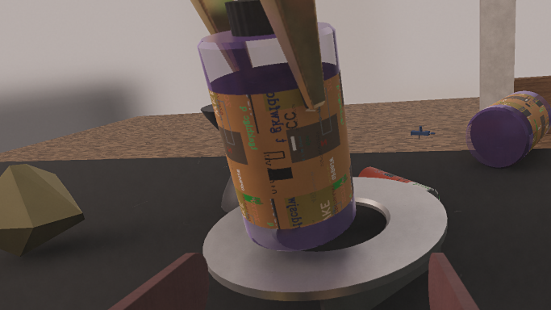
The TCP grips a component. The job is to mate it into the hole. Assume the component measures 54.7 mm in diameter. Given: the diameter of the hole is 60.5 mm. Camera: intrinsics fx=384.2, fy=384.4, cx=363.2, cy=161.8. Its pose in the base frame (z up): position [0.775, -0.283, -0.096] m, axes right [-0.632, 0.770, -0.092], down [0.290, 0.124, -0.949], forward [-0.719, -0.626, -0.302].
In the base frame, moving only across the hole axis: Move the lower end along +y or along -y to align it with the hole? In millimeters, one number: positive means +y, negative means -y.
1
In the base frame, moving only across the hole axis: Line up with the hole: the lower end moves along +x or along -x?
-x
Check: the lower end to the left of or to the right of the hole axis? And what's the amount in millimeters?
Left, 15 mm
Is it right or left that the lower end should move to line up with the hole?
Right
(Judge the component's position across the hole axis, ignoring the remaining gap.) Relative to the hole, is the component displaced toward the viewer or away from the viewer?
Toward the viewer
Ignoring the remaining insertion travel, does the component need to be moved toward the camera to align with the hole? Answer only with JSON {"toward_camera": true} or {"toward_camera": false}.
{"toward_camera": false}
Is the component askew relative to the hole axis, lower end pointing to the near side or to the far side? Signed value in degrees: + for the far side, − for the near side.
8
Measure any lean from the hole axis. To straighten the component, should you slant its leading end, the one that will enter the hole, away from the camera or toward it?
toward
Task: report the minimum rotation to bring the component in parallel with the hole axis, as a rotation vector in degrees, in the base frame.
[6, -6, 0]
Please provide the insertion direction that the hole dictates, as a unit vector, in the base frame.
[0.00, 0.00, -1.00]
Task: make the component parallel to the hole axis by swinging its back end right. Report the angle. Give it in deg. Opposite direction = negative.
1
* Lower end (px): (302, 218)
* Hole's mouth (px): (331, 220)
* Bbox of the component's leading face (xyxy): [251, 192, 352, 251]
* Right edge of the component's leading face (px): (351, 209)
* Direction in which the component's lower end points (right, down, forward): [0.09, 0.89, 0.44]
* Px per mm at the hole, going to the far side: 0.8
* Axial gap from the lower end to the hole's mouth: 9 mm
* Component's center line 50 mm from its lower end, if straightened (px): (287, 121)
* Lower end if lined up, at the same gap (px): (329, 205)
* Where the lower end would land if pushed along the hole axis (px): (305, 234)
